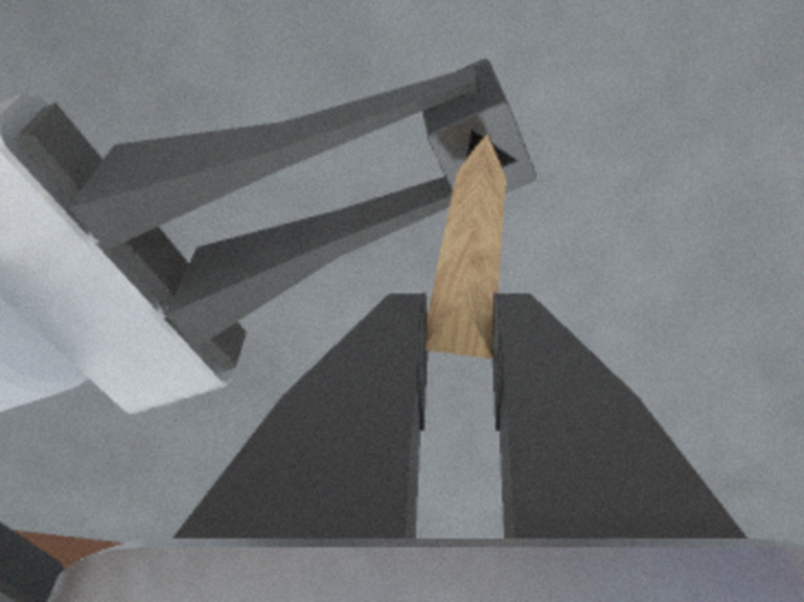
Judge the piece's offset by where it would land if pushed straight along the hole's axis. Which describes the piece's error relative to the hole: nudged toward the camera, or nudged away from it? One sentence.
It's nudged toward the camera.

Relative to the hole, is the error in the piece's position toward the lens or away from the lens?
Toward the lens

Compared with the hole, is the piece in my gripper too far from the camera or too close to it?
It's too close to the camera.

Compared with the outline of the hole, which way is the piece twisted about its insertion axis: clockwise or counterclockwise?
It's twisted clockwise.

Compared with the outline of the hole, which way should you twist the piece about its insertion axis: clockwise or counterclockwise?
Twist it counterclockwise.

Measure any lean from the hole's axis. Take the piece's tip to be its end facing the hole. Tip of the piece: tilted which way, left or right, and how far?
10.0° to the right

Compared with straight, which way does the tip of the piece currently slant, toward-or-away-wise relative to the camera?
Away from the camera
